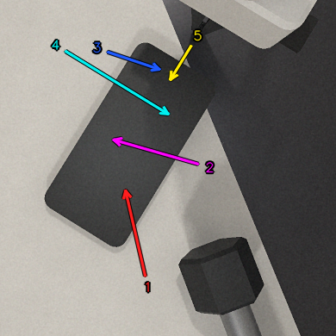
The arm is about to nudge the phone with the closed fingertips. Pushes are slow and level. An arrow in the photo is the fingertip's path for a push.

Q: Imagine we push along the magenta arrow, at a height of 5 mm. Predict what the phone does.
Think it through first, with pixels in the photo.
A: The push goes from (197, 163) to (113, 139).
In the photo, it goes mostly left.
The center of mass is at (130, 143).
The push's line passes through the center of mass.
Pushing left, through the center of mass, slides it with almost no turn.
Answer: It slides along with almost no turn.
